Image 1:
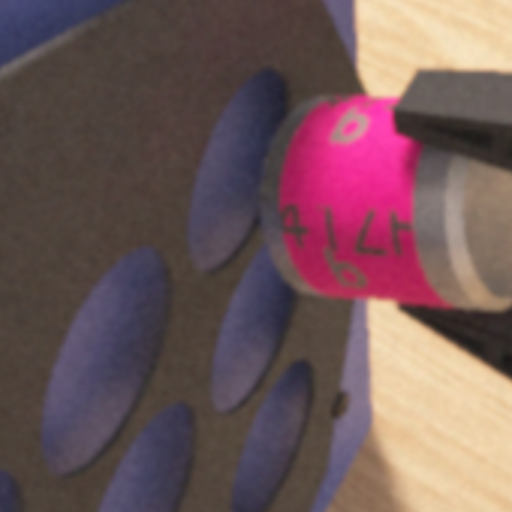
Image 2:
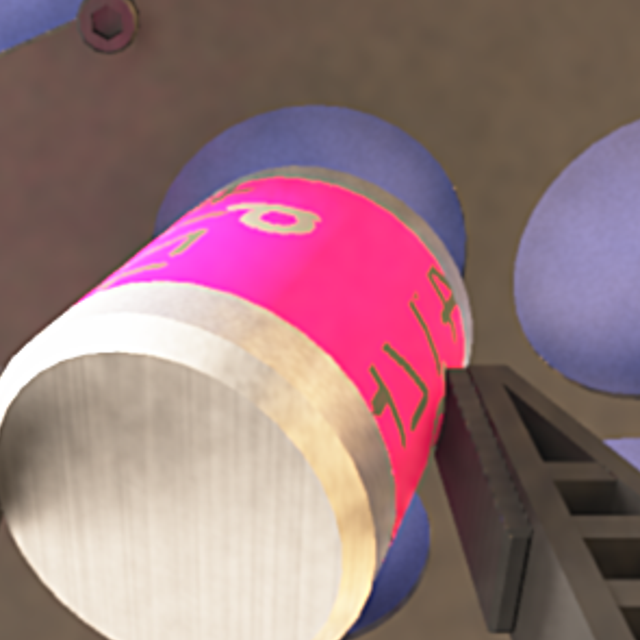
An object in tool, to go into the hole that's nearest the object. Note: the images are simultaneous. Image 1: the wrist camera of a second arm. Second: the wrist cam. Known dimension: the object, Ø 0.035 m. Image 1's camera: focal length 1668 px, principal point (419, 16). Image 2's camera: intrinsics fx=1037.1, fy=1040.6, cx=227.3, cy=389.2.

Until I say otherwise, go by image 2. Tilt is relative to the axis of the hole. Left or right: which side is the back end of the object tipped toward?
Left
